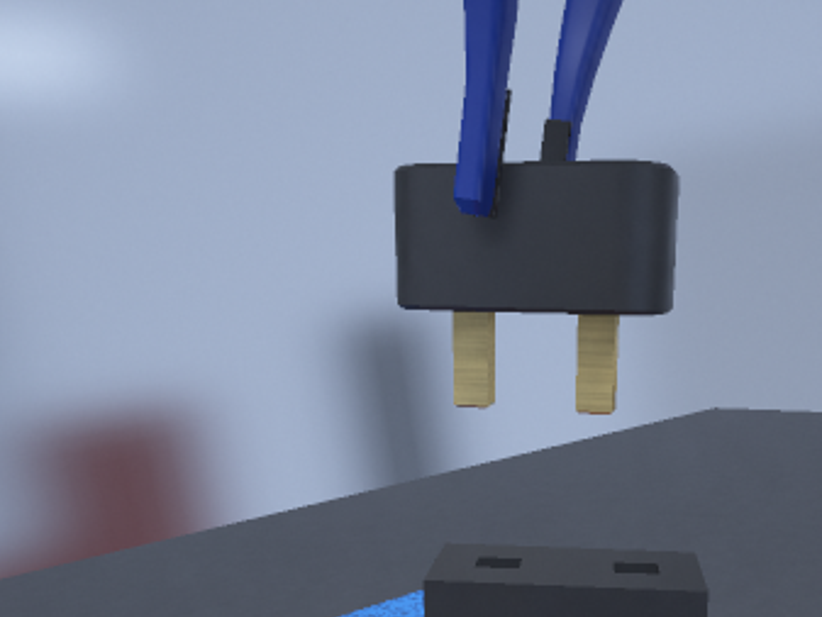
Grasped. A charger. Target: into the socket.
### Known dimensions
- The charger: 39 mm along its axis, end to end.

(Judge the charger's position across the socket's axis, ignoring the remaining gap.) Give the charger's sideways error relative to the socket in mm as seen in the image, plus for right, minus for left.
-6 mm

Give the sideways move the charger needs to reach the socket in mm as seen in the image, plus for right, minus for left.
+6 mm

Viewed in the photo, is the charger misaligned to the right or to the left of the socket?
Left

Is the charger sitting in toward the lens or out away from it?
out
